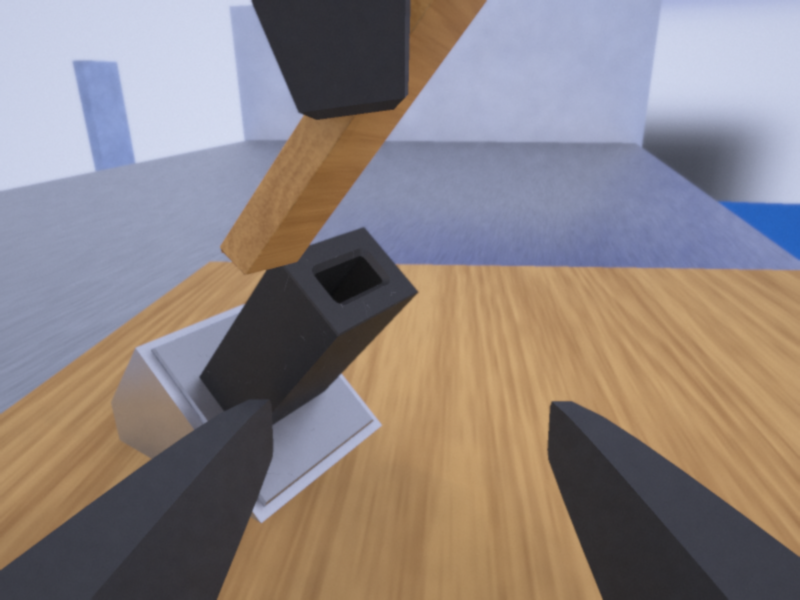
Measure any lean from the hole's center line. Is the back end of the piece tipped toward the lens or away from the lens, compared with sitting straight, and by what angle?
Away from the lens, 14°
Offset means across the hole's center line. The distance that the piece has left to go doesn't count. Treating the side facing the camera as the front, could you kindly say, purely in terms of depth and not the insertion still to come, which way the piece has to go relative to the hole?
Toward the back
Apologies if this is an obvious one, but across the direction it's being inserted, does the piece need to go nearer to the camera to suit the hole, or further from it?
further
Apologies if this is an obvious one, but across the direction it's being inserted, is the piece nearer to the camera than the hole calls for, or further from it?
nearer
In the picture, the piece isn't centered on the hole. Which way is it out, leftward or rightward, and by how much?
Leftward, 19 mm
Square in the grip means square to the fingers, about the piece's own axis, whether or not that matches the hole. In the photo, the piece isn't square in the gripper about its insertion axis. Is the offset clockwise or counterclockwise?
Clockwise
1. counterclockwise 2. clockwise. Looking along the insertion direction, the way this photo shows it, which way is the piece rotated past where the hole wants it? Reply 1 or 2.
1
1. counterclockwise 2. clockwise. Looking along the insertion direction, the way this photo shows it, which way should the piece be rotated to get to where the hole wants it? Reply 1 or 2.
2
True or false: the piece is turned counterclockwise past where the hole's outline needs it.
True
